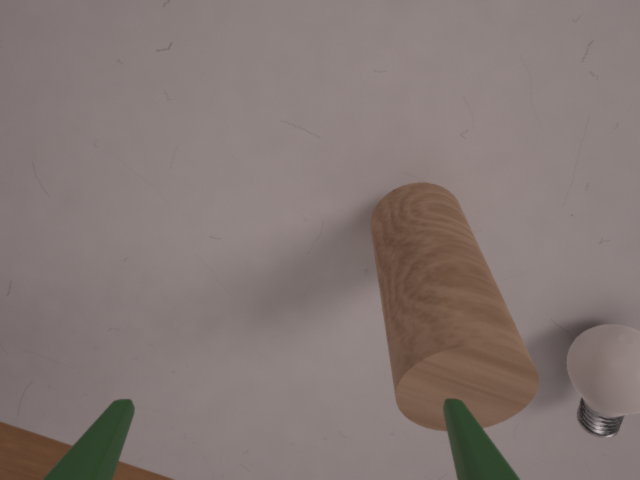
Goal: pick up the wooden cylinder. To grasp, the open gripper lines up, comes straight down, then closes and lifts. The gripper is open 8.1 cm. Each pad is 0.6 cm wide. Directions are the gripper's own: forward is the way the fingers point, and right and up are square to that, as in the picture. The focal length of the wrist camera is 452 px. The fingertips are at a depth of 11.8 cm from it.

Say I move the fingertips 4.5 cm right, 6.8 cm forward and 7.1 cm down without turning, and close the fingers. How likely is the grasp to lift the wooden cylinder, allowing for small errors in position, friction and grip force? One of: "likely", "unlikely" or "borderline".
unlikely

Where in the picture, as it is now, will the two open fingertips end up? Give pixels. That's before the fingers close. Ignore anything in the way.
[313, 366] and [485, 365]

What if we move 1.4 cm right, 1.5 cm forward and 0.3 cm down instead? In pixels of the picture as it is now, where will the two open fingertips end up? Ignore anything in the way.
[199, 364] and [477, 363]

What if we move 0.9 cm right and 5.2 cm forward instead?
[208, 274] and [437, 273]
